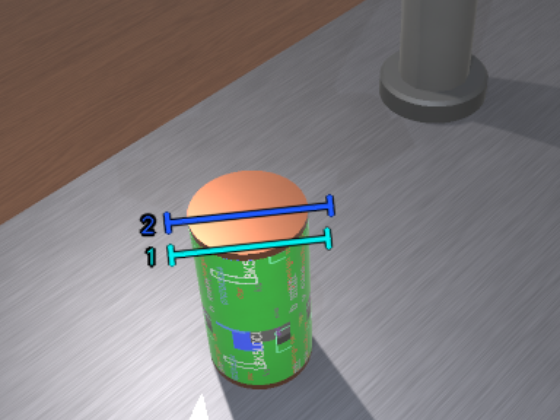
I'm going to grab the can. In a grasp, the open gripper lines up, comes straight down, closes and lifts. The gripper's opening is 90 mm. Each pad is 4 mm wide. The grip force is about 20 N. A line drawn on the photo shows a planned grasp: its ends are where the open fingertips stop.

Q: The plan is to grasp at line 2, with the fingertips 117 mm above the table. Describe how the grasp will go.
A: It's held firmly, and lifts cleanly.
